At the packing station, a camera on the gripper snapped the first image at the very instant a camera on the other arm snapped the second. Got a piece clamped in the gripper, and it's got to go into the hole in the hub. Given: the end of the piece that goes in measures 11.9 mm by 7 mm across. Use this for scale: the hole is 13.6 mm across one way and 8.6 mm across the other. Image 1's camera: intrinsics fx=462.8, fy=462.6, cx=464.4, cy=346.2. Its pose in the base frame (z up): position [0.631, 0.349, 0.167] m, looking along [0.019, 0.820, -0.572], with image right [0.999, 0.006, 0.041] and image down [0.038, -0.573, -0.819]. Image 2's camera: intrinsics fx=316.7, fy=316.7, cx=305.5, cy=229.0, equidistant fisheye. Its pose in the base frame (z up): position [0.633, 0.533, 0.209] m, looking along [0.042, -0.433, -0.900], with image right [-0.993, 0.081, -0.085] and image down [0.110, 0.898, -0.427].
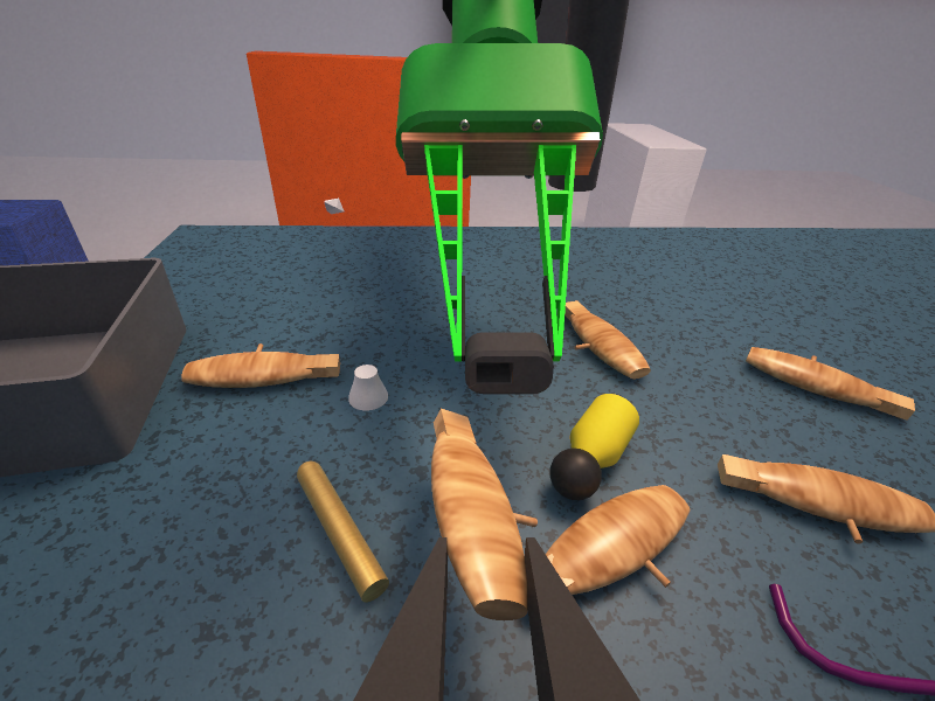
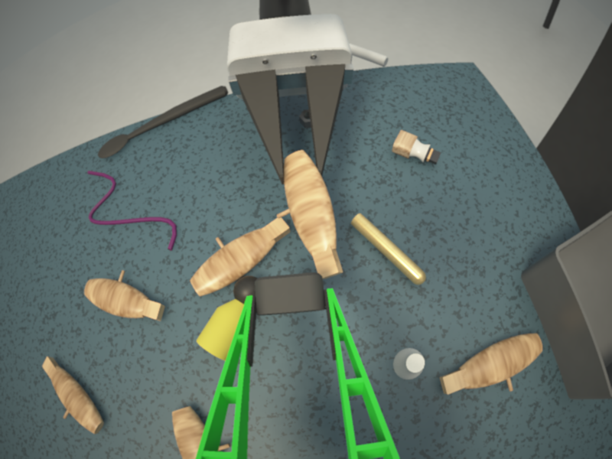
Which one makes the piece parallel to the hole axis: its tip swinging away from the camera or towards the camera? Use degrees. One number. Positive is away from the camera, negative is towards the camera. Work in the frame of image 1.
0.8
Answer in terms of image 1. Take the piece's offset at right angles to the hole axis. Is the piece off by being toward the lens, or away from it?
Away from the lens, 20 mm.
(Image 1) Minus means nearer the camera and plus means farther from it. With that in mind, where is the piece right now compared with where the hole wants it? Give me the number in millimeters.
+20 mm
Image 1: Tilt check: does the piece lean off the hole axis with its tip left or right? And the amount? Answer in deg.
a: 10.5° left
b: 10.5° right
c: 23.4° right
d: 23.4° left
a
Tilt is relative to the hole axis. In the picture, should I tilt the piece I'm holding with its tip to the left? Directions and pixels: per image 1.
No
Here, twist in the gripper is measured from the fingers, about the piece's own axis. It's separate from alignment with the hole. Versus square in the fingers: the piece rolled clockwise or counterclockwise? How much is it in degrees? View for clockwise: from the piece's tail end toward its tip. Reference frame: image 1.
clockwise, 27.4°
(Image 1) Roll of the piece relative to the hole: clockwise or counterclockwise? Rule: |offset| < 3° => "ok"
clockwise
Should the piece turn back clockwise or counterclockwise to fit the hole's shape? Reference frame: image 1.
counterclockwise
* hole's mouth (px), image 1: (494, 373)
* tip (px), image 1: (450, 419)
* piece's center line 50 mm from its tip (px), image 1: (476, 516)
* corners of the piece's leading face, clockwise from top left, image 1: (441, 408), (466, 416), (459, 429), (433, 421)
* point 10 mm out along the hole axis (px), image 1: (495, 386)
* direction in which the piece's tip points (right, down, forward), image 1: [-0.18, -0.44, 0.88]
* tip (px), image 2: (331, 275)
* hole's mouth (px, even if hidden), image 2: (300, 275)
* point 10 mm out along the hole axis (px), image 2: (298, 256)
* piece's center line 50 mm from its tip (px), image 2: (306, 196)
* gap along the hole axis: 1 mm
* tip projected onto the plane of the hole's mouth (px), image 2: (331, 278)
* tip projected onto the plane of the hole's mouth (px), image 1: (450, 417)
